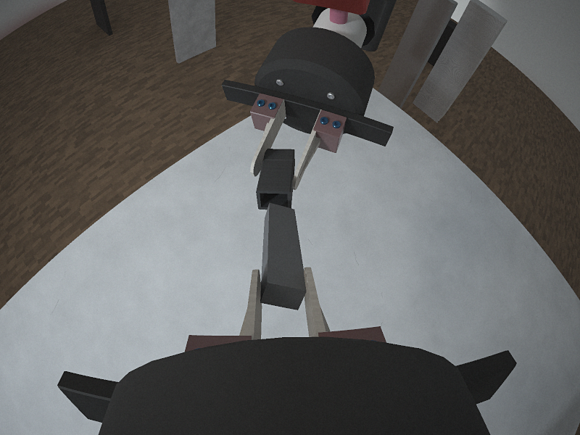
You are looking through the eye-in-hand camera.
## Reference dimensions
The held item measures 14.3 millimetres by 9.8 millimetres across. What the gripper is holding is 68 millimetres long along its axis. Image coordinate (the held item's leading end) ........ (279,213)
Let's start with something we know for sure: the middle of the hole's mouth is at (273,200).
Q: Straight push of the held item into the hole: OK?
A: No. Tilt the held item's tail end 3.6 deg to the left and 21.4 deg further from the camera, pivoting on its tip. Turn it 18.0 deg anticlockwise, as seen from its tail end. Shift the held item 4.0 mm to the left and 2.7 mm nearer to the camera. Then slide it straight in.
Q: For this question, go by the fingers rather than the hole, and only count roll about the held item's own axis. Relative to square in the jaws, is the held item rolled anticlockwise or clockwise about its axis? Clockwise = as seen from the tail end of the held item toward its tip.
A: clockwise
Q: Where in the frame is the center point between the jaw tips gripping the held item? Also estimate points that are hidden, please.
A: (282,278)
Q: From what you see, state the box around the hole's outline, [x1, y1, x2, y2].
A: [259, 193, 287, 208]
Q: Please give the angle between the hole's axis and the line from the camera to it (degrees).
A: 44.2 deg
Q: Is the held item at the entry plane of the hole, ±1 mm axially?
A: no
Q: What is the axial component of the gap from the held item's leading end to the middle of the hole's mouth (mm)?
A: 6.9 mm
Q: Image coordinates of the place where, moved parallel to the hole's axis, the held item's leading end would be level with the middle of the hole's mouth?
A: (280,205)
